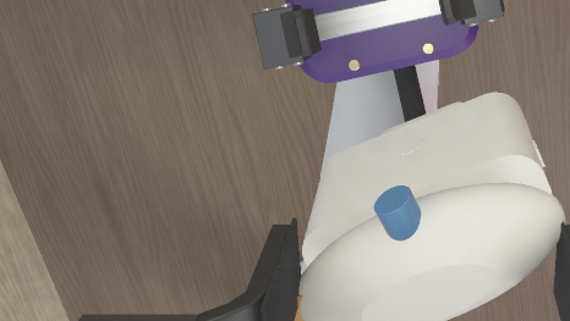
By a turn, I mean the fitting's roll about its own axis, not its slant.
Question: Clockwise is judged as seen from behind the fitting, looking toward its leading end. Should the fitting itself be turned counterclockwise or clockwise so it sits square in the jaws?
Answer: clockwise
